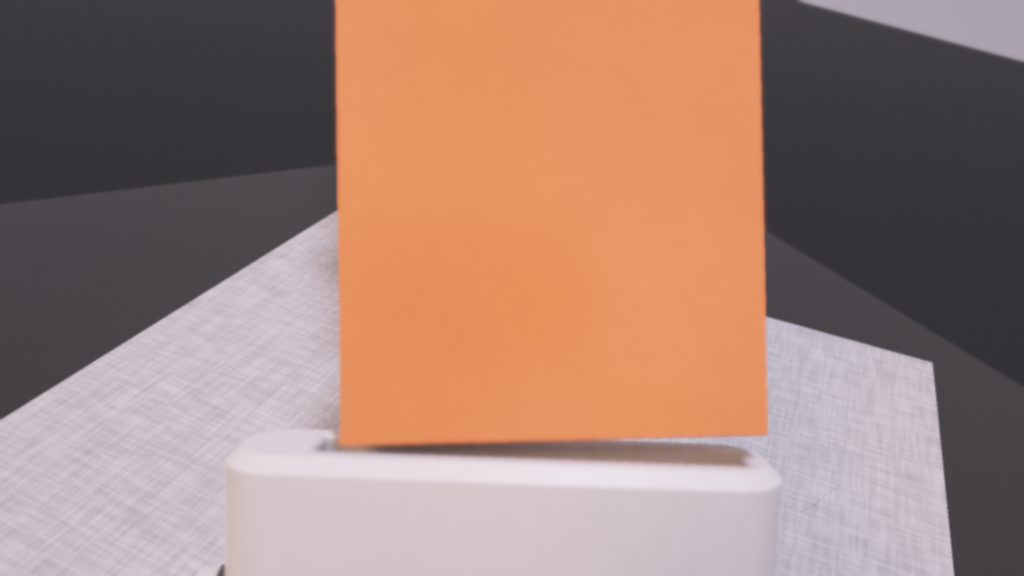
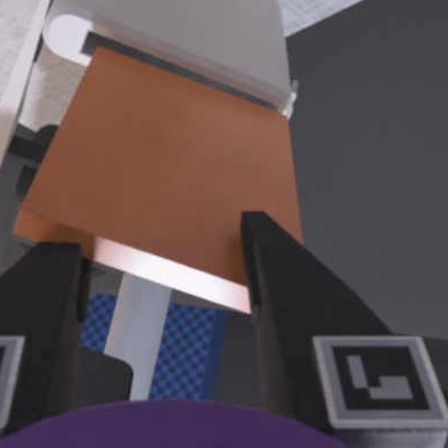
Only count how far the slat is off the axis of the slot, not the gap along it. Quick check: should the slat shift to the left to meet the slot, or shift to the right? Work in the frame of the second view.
It should shift to the left.
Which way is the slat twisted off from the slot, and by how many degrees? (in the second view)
Counterclockwise, 3°
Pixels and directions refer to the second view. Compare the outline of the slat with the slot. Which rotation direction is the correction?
Clockwise
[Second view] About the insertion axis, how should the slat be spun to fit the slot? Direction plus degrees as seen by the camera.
CW 3°
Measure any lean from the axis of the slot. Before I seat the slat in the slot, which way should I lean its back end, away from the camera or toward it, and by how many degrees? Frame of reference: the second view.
Away from the camera, by 6 degrees.
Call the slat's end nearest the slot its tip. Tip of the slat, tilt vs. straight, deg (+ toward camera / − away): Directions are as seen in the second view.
-6°
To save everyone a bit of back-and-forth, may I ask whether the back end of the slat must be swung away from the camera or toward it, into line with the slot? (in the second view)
Away
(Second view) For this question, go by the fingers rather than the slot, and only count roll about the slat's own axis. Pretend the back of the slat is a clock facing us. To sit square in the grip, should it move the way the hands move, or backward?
It should move backward, 20°.
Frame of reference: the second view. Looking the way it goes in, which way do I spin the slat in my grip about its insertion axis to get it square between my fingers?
Counterclockwise
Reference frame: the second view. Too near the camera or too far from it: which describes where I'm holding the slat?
Too far from it.
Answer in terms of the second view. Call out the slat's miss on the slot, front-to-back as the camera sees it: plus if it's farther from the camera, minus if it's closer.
+1.7 mm
